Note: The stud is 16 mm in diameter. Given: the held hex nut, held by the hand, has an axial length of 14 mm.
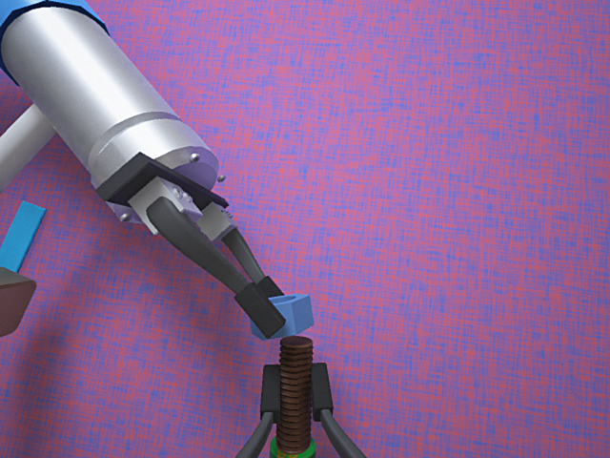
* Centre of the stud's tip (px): [296, 340]
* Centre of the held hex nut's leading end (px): [283, 329]
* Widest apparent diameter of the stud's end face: 31 px
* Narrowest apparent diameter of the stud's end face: 10 px
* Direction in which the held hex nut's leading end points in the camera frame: [0.16, 0.98, -0.08]
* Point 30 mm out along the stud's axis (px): [299, 274]
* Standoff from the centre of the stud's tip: 4.6 mm
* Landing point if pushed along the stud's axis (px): [282, 339]
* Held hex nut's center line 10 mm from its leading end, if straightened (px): [283, 307]
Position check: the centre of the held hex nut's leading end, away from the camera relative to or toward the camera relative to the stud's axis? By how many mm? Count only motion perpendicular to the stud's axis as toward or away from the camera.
Away, 0.5 mm
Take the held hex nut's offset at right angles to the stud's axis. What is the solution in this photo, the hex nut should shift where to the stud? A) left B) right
B
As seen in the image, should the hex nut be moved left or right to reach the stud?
Right
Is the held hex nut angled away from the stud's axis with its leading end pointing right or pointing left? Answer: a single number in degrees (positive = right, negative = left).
11
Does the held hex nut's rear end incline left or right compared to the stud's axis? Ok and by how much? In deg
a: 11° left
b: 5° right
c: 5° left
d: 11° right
a
